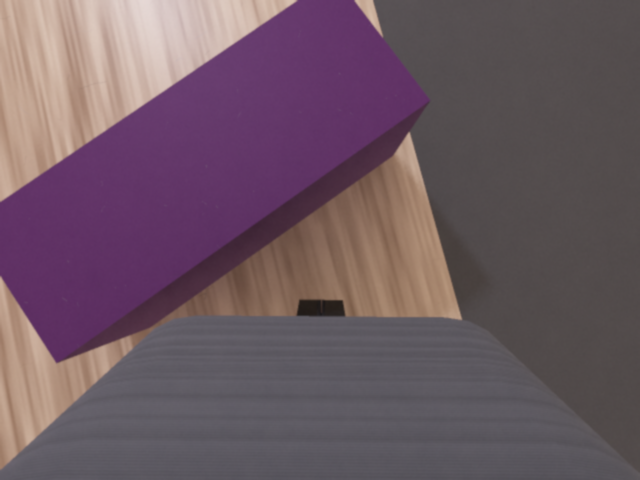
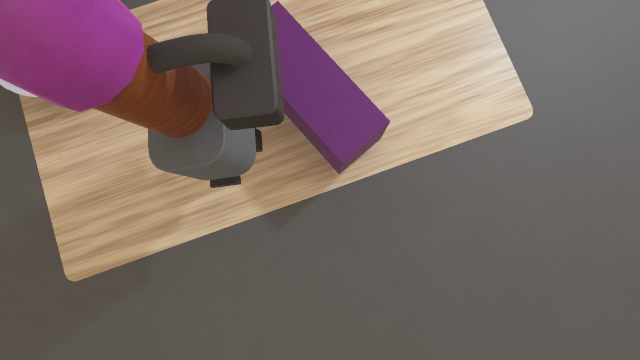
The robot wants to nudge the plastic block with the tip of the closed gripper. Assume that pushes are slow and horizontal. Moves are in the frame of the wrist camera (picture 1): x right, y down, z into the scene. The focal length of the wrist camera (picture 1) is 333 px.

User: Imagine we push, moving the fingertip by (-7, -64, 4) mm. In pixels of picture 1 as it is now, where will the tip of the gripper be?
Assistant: (304, 166)

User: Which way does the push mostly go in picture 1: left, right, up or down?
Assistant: up

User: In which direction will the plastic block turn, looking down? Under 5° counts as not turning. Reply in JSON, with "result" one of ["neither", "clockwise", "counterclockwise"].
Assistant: {"result": "counterclockwise"}

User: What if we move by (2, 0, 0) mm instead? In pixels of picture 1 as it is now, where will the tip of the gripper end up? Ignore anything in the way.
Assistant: (326, 310)
